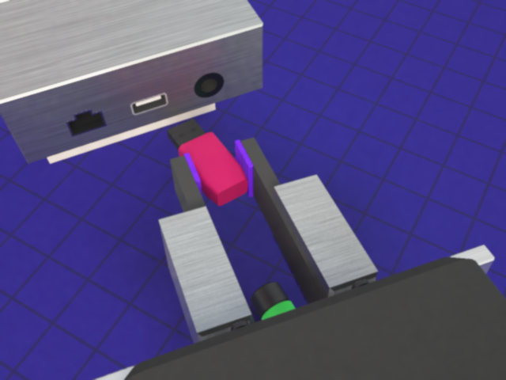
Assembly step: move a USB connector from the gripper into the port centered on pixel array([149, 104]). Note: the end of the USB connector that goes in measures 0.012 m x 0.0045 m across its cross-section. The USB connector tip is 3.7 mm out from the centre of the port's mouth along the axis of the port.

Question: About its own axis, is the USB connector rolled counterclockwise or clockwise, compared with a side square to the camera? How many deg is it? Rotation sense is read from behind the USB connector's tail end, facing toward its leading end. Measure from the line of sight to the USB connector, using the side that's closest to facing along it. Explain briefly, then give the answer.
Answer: Across its leading end, its midline runs from x=167, y=133 to x=193, y=121
Square to the camera, that would run from x=168, y=136 to x=192, y=118
So it's rolled about 22° clockwise
So: Clockwise, 22 deg
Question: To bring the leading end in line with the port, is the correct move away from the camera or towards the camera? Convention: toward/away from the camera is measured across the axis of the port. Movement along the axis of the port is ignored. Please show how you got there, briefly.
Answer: Leading end at x=180, y=127, port at x=149, y=104
Gap along the axis ≈ 3.7 mm
Pushed straight in, it lands at x=177, y=121
Its miss has a component of 27.0 px away from the camera
Scale that way ≈ 1.8 px/mm
Offset = 27.0 / 1.8 = 15.0 mm
So: Towards
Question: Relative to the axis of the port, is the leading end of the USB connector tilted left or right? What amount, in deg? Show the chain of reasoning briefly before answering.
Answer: Leading end at x=180, y=127
30 mm back along its center line: x=220, y=177
If it were straight, that would be at x=208, y=183
The difference has a component of 14.1 px right
At about 2.72 px/mm, that's 14.1 / 2.72 = 5.2 mm
Its tail end leans asin(5.2 / 30) = 10° that way, so its leading end points left
So: Left, 10 deg
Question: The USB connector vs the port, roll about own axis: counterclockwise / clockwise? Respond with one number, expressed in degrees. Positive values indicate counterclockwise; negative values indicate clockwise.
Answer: -3
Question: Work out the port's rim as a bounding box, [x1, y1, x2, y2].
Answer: [131, 94, 166, 114]
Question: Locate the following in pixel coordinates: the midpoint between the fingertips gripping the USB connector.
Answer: x=213, y=162
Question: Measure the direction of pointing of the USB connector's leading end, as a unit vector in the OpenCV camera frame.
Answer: [-0.56, -0.67, 0.48]
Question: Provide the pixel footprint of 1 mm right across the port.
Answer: 2.7
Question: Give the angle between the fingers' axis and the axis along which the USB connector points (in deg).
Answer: 14 deg
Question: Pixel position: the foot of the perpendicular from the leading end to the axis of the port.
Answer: x=152, y=110
